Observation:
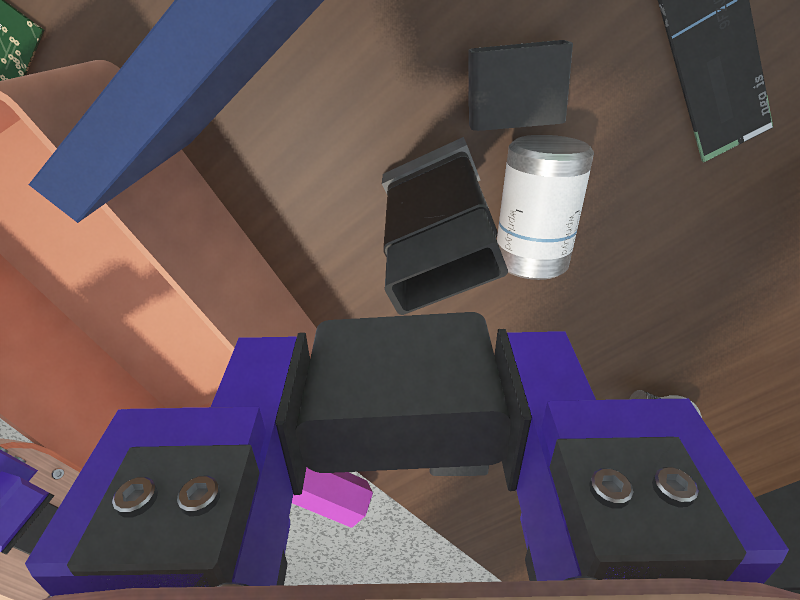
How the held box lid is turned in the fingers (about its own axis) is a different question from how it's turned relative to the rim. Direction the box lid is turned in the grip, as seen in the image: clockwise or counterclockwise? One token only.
counterclockwise

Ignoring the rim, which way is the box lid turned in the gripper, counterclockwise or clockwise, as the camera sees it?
It's turned counterclockwise in the gripper.

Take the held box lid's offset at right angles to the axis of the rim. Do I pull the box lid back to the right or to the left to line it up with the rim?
right

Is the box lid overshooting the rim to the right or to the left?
left

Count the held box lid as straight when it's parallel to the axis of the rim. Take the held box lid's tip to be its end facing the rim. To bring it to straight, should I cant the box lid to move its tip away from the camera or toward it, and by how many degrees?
Tip away from the camera, 3°

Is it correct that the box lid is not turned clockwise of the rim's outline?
No

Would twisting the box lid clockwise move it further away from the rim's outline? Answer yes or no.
Yes

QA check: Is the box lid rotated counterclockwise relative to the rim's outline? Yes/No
No

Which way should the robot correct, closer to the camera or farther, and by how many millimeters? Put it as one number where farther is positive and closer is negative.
+3 mm

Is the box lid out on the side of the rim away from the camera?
No
